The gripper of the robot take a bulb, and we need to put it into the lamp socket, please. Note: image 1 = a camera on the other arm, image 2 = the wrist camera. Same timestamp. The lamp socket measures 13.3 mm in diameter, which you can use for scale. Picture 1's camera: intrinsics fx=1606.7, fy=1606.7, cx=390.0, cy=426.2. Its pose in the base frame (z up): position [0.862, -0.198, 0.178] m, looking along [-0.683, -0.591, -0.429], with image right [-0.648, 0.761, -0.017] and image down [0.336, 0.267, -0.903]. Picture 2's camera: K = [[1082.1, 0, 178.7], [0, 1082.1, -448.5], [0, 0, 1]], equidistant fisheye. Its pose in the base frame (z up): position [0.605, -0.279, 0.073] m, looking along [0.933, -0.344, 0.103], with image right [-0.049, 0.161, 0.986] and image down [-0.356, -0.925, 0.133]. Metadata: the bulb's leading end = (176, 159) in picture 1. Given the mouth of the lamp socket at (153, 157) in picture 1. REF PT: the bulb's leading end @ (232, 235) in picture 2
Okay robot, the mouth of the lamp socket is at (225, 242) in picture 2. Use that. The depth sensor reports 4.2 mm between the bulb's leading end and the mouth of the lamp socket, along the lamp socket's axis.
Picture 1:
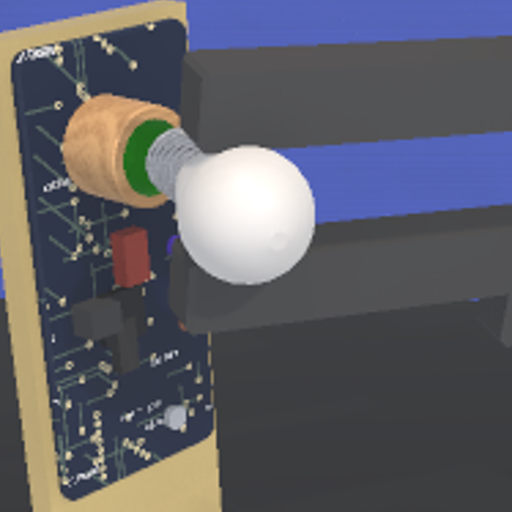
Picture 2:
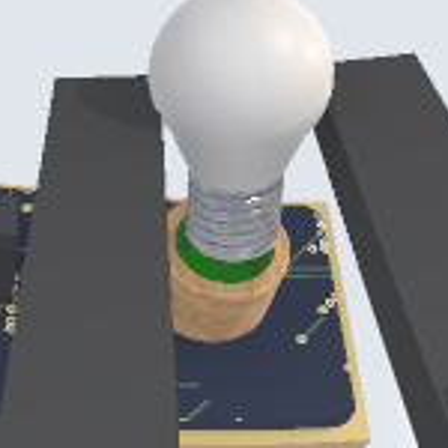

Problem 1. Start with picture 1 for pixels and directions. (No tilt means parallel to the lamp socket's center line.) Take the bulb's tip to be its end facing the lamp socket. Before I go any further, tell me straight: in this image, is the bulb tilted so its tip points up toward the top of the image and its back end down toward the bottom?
Yes
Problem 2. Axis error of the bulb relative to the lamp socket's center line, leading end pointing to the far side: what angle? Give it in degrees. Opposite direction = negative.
13.6
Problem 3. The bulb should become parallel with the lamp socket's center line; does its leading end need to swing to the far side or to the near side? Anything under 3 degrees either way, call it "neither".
Near side
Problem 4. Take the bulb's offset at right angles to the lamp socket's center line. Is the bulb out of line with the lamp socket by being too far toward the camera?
No
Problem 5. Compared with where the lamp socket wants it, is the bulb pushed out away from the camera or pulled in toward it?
Pushed out
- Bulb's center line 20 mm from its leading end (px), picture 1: (230, 202)
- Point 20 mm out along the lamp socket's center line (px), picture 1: (235, 178)
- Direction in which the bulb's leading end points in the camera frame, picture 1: [-0.53, -0.46, 0.71]
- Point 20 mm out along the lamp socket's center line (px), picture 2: (256, 155)
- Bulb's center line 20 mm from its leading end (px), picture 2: (239, 111)
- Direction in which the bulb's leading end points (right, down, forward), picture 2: [-0.02, 1.00, 0.06]
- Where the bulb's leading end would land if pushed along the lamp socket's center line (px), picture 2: (226, 251)
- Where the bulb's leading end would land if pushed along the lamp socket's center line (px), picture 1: (159, 155)
